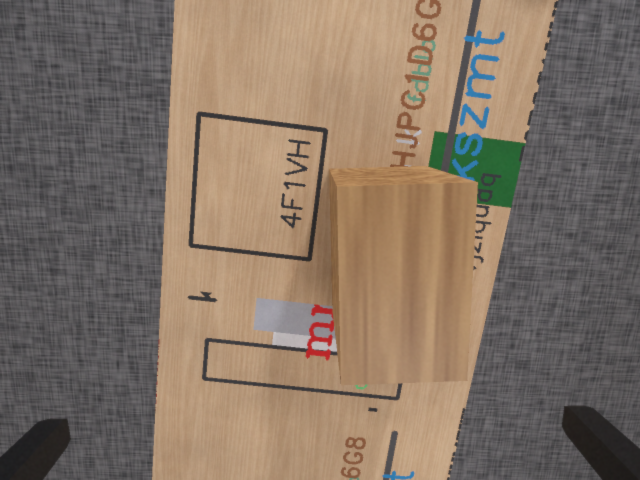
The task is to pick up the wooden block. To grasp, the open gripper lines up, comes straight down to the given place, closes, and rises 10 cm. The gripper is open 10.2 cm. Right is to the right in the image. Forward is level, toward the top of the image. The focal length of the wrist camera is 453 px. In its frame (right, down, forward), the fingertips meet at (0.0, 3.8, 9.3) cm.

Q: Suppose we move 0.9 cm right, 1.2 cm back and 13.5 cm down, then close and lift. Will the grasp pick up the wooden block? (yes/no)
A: no

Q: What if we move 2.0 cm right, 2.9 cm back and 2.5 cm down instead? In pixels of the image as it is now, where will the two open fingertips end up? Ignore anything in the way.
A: (203, 461) and (572, 452)

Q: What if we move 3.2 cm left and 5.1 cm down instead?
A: (50, 326) and (376, 318)

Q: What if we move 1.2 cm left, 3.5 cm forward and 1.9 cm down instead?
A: (39, 241) and (486, 232)

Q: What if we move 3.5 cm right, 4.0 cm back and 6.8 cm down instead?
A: (271, 405) and (543, 398)

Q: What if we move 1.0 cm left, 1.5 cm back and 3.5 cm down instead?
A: (101, 397) and (456, 388)
